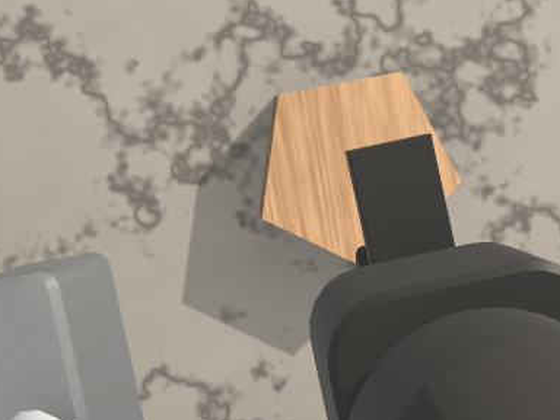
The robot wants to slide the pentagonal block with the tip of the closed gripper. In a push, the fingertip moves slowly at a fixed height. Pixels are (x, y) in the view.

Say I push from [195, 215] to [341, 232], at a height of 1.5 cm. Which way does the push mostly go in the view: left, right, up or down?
right

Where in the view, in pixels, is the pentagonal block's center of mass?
[351, 166]

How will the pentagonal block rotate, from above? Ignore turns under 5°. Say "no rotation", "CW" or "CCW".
CCW
